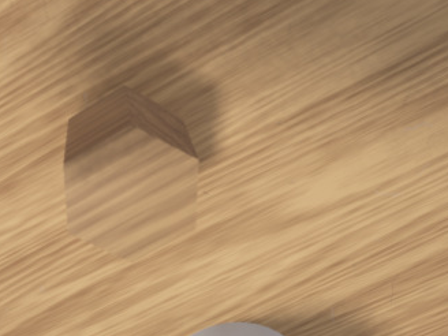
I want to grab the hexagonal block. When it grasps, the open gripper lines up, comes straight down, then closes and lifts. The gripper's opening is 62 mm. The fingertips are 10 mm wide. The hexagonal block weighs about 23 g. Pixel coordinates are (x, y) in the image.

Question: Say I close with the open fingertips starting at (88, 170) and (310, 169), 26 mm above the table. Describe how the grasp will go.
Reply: A finger hits the hexagonal block on the way in.
